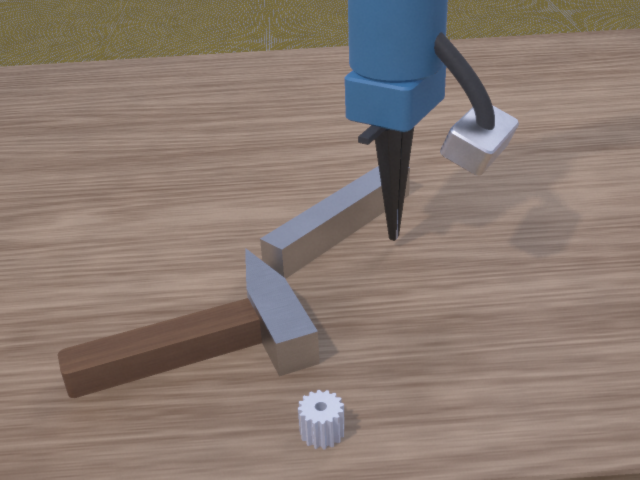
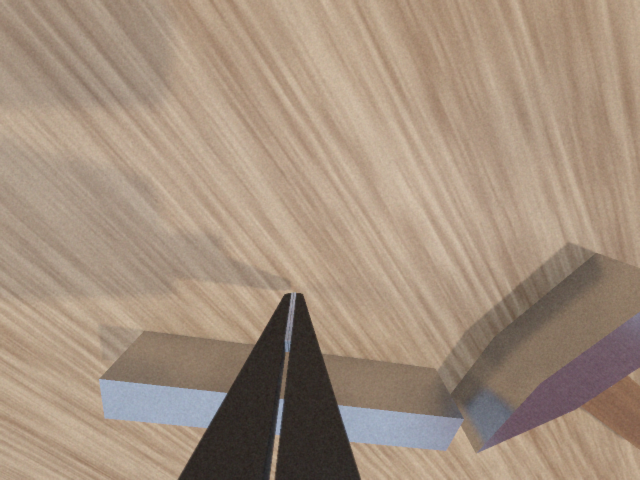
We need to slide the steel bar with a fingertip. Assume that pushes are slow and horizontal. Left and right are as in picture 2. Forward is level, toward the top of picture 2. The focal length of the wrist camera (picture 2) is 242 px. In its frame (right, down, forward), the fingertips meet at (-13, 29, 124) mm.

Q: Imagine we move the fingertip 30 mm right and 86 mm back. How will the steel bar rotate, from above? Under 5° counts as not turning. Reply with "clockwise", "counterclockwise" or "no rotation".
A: clockwise

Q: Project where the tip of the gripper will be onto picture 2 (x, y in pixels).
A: (346, 412)

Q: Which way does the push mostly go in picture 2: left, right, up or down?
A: down

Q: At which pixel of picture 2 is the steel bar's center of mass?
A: (292, 389)

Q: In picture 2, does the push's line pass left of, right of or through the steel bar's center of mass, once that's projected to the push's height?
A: Right of it
